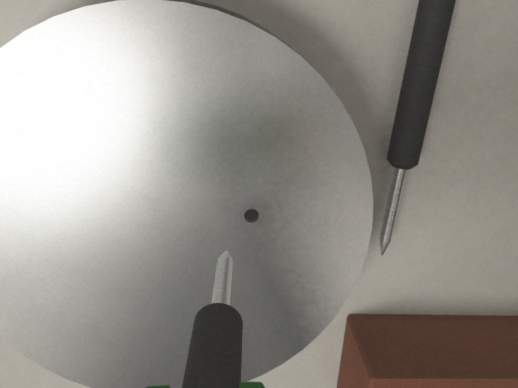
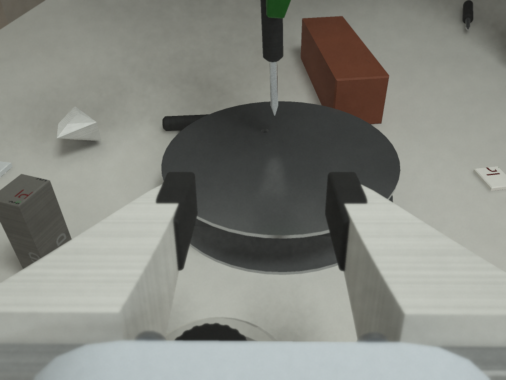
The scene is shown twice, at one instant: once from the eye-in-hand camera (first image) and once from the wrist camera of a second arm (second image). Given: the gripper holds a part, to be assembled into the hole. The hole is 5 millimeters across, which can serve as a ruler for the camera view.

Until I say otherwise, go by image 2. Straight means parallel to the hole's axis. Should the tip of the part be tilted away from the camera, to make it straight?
No

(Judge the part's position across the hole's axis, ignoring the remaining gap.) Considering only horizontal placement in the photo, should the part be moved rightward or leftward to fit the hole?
It should be moved leftward.

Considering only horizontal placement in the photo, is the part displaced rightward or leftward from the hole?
It's displaced rightward.

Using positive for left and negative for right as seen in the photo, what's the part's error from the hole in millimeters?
-6.2 mm

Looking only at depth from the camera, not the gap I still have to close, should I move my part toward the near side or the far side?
Toward the far side.

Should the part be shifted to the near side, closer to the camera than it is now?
No
